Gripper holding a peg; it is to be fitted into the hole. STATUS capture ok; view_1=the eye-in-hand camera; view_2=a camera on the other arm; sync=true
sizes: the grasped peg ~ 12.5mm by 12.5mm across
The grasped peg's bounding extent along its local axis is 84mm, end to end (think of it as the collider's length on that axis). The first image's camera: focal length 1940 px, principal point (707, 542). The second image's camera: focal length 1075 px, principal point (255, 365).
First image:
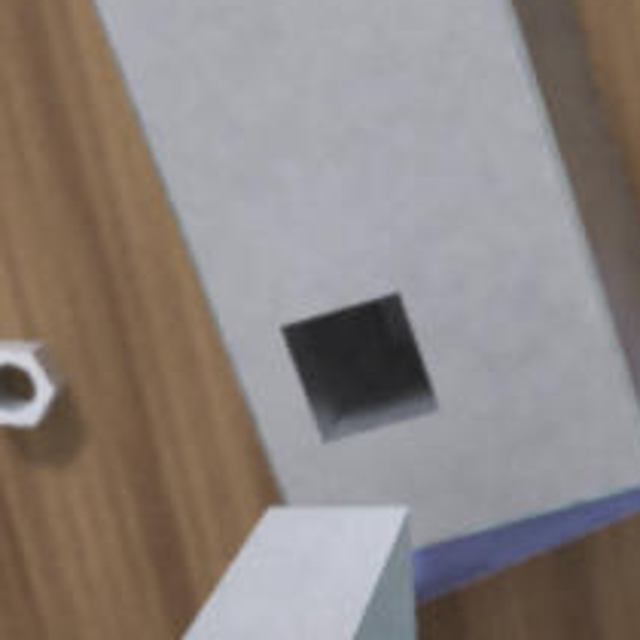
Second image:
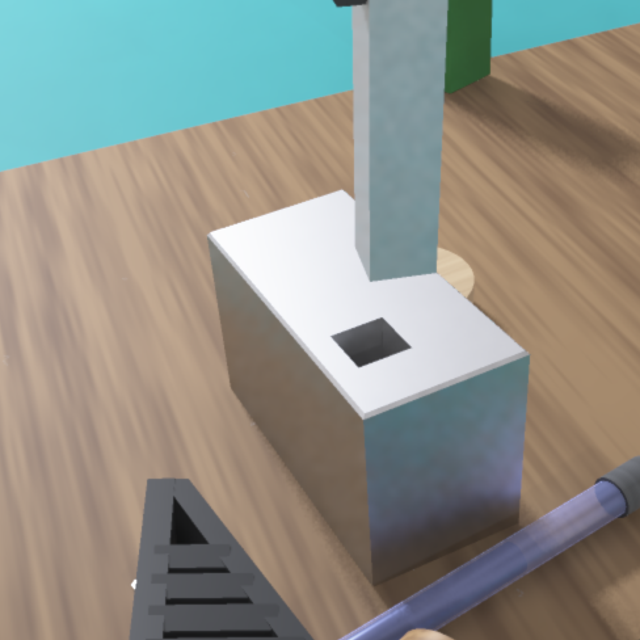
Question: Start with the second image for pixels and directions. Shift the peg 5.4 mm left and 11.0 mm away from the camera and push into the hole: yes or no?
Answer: No. Tilt the peg's rear end 2° left, pivoting on its tip. Roll it 16° counterclockwise, as seen from its rear end. Then make that move, and push it straight in.

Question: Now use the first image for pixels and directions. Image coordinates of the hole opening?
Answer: (360, 368)

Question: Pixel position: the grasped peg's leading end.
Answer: (343, 573)

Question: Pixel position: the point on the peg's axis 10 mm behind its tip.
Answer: (324, 612)

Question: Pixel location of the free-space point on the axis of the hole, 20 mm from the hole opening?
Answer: (318, 423)

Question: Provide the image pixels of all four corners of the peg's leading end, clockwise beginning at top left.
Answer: (268, 508), (409, 506), (416, 637), (279, 638)

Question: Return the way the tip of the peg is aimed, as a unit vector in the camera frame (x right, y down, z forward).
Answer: [-0.02, -0.32, 0.95]

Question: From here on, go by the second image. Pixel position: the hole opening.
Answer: (370, 341)

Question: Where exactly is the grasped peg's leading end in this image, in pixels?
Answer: (394, 259)

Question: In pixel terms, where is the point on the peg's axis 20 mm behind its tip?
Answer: (396, 162)

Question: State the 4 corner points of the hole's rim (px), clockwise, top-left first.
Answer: (329, 336), (382, 317), (412, 347), (358, 368)

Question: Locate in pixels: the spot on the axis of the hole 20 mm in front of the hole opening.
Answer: (366, 262)

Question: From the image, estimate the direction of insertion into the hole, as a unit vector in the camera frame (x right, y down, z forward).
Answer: [0.10, 0.78, 0.62]

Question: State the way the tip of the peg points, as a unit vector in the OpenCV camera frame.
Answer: [0.07, 0.79, 0.61]

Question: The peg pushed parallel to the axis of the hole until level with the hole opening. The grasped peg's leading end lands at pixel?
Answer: (398, 373)

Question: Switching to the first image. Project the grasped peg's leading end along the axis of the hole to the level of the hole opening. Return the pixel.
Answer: (396, 480)
